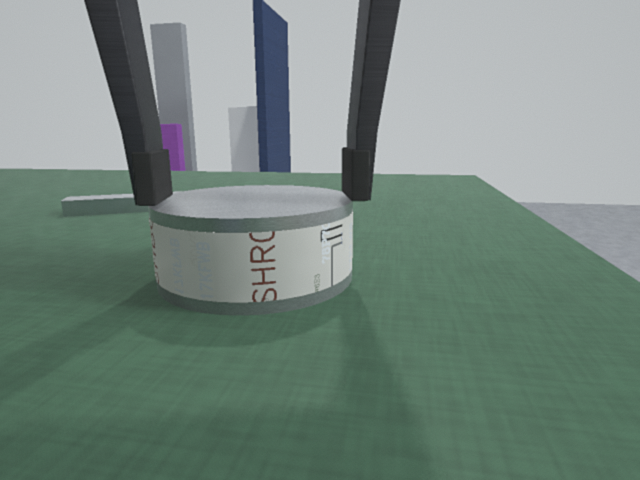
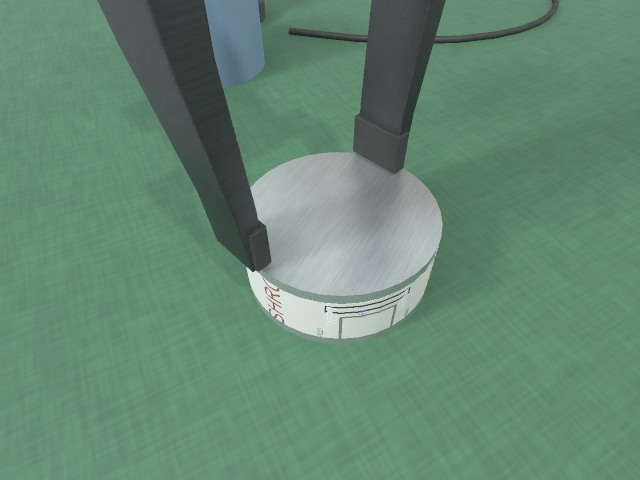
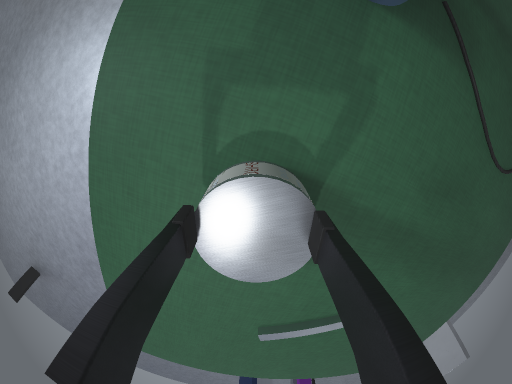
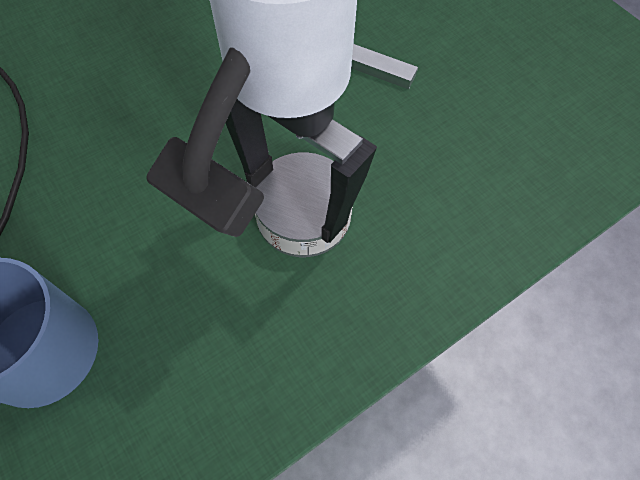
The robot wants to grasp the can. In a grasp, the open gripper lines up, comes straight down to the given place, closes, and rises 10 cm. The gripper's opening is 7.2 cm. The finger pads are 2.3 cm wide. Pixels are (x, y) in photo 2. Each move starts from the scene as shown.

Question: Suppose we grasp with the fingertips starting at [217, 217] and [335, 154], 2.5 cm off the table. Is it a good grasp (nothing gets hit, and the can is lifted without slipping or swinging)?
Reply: No.

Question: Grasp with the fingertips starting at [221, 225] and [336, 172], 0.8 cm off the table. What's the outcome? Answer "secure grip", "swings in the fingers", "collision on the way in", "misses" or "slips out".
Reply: slips out

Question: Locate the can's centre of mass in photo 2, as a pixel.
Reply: [338, 240]
